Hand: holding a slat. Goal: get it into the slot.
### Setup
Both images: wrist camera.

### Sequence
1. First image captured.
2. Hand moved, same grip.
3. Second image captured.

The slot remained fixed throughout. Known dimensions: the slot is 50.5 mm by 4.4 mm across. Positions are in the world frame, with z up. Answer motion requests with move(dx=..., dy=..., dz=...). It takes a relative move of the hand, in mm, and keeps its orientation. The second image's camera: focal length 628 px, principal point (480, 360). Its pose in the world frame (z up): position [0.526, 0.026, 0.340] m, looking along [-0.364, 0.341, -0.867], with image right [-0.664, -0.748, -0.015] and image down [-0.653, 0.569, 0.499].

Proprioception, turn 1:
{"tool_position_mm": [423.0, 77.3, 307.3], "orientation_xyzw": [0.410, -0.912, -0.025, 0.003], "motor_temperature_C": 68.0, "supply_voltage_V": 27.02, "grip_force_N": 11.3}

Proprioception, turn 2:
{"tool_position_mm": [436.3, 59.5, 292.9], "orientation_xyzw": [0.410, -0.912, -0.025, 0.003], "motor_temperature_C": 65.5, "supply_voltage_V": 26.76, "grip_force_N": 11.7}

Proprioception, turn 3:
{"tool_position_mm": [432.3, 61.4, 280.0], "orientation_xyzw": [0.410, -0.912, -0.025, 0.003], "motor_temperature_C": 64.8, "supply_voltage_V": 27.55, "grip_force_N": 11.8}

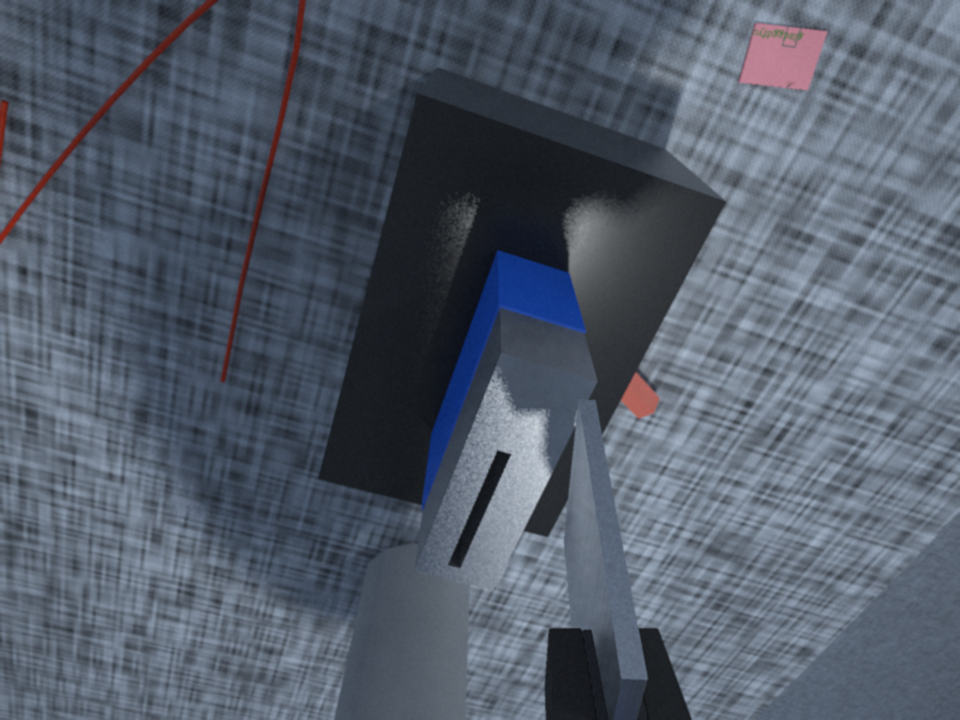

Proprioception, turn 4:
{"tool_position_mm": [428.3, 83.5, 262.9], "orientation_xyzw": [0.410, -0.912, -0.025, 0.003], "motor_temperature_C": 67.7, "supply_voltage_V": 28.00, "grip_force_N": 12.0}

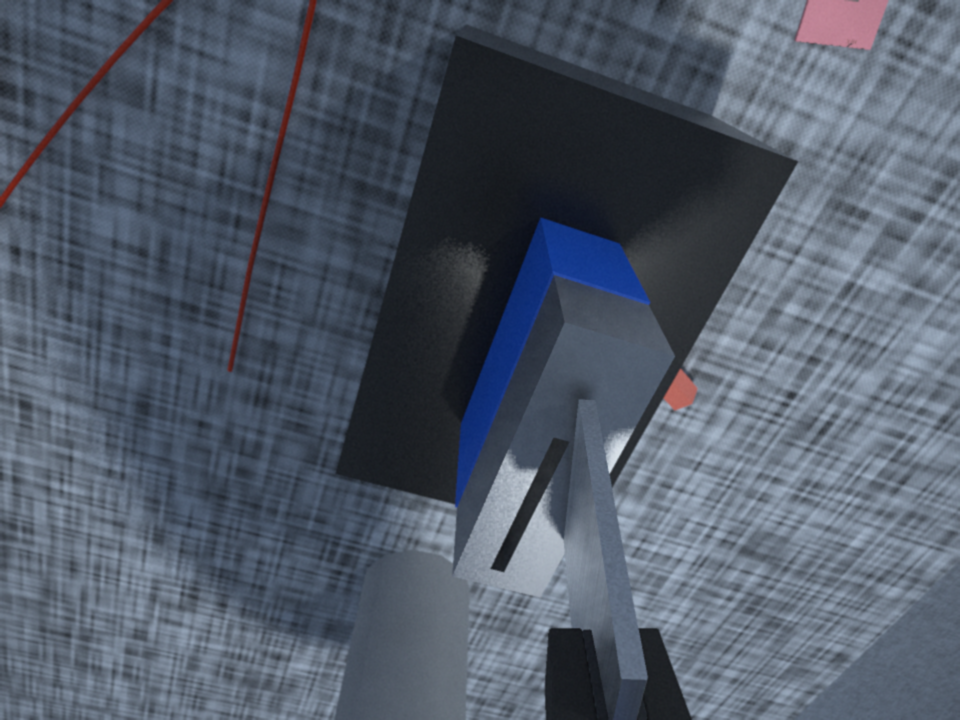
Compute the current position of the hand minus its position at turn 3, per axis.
[-4.0, 22.1, -17.1]
